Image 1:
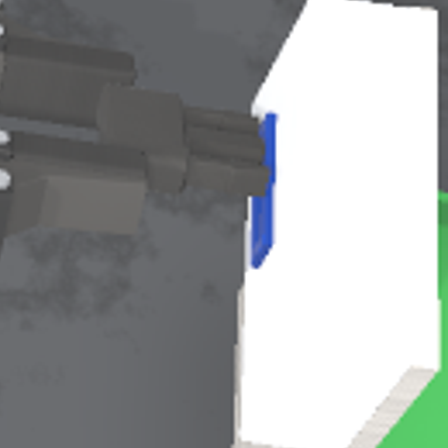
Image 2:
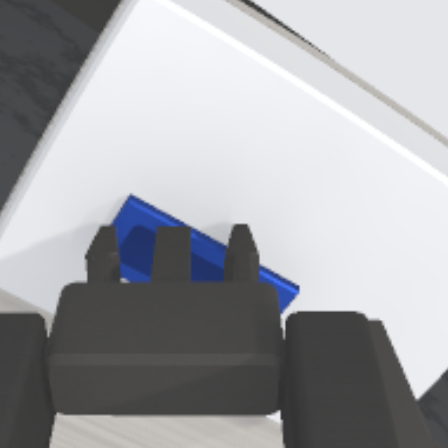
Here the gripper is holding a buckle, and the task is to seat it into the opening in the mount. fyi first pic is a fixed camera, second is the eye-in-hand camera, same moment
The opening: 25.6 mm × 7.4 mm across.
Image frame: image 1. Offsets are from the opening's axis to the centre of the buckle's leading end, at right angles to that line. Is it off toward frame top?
Yes

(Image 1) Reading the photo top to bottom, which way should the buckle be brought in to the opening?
Toward the bottom

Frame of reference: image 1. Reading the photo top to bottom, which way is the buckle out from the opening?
Toward the top
